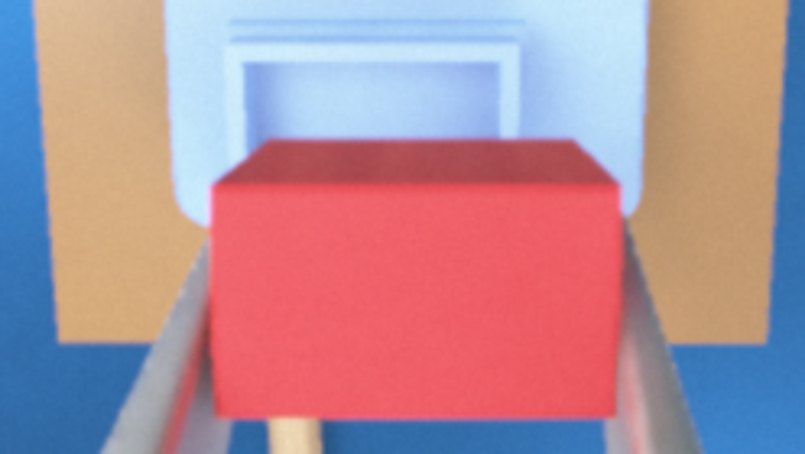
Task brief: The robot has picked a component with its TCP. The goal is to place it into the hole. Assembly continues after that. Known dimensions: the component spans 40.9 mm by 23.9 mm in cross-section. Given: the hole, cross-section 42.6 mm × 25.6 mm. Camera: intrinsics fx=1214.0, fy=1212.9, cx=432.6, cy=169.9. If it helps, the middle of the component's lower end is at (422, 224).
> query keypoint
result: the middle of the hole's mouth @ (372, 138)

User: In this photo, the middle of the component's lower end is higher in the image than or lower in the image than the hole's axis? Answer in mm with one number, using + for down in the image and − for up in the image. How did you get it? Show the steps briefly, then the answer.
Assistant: Leading end at (422, 224), hole at (372, 138)
Gap along the axis ≈ 39.0 mm
Pushed straight in, it lands at (426, 163)
Its miss has a component of 25.1 px down in the image
Scale that way ≈ 5.85 px/mm
Offset = 25.1 / 5.85 = 4.3 mm
Answer: 4.3

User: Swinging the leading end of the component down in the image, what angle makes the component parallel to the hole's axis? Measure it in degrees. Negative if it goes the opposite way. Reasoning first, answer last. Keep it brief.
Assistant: Leading end at (422, 224)
30 mm back along its center line: (418, 272)
If it were straight, that would be at (416, 295)
The difference has a component of 22.4 px up in the image
At about 8.52 px/mm, that's 22.4 / 8.52 = 2.6 mm
Its rear end leans asin(2.6 / 30) = 5° that way, so its leading end points down in the image
Answer: -5

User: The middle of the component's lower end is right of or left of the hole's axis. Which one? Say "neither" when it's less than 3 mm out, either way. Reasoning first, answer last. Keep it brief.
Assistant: Leading end at (422, 224), hole at (372, 138)
Gap along the axis ≈ 39.0 mm
Pushed straight in, it lands at (426, 163)
Its miss has a component of 54.1 px right
Scale that way ≈ 5.98 px/mm
Offset = 54.1 / 5.98 = 9.0 mm
Answer: right

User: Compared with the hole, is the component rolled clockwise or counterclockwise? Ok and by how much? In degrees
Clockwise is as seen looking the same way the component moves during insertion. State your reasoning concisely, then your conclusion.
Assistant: Across its leading end, its midline runs from (276, 224) to (567, 224)
Matched to the hole, that would run from (276, 224) to (567, 224)
So it's rolled about 0°
Answer: 0°
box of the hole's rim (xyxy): [242, 61, 501, 212]
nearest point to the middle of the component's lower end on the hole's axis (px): (355, 194)
